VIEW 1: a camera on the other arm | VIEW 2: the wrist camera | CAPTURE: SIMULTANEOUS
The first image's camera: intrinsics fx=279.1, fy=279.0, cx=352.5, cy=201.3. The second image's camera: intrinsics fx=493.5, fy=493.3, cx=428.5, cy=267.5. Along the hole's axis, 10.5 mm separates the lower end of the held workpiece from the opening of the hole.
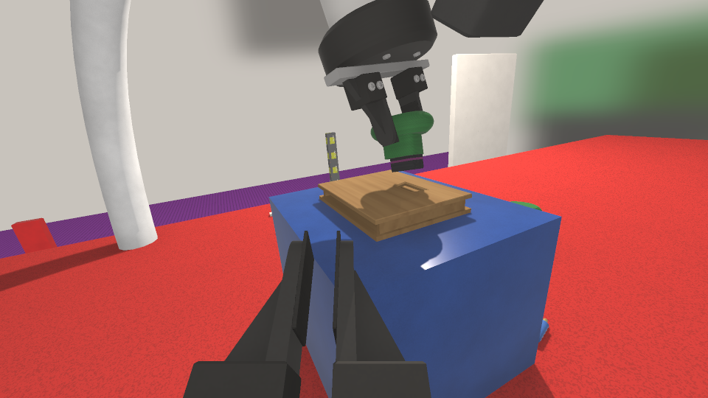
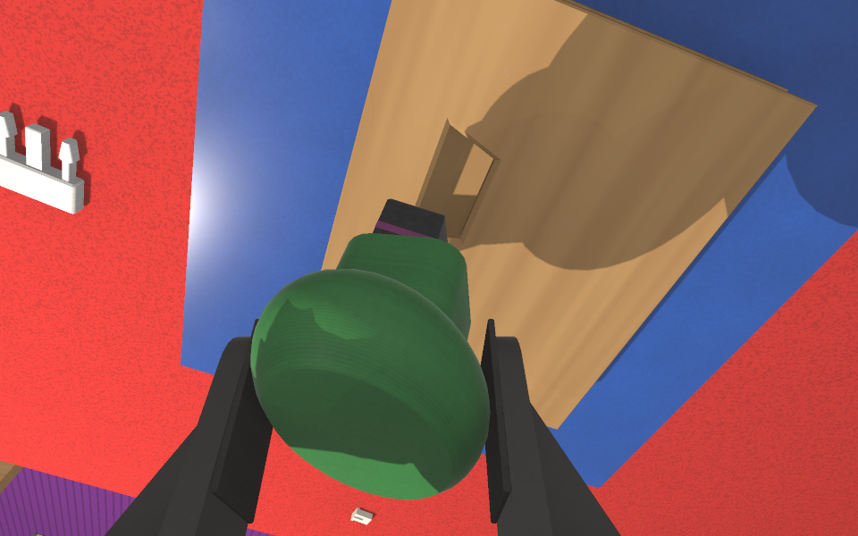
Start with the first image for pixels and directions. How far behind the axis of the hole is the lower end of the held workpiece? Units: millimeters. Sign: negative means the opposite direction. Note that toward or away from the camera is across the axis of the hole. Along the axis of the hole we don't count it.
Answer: 7.3
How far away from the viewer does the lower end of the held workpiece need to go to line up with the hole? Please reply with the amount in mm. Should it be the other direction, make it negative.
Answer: -7.3
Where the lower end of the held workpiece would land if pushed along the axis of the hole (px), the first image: [405, 184]
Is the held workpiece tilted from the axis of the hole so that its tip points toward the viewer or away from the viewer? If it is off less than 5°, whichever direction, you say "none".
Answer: Toward
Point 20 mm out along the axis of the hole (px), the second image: [445, 248]
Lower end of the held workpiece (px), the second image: [424, 249]
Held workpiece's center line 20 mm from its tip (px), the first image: [402, 143]
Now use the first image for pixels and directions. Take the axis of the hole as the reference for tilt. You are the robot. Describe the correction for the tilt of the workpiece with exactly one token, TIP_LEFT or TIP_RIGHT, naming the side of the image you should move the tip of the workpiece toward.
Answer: TIP_LEFT
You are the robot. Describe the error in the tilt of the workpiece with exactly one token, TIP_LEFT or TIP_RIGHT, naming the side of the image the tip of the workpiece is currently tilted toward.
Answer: TIP_RIGHT
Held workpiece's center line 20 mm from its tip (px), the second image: [396, 334]
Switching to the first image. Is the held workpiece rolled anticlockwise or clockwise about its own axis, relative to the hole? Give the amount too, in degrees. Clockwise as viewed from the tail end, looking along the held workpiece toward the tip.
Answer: 23° anticlockwise
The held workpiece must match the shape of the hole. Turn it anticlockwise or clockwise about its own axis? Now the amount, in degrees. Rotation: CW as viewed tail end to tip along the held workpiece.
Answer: 23° clockwise
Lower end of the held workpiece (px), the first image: [405, 170]
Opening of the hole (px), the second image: [452, 194]
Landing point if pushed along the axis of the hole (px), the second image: [429, 222]
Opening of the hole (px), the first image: [409, 186]
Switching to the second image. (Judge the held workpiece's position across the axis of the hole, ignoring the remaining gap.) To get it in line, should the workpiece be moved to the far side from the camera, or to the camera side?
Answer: To the camera side, 6.9 mm.
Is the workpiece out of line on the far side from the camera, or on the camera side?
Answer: On the far side from the camera, 6.9 mm.
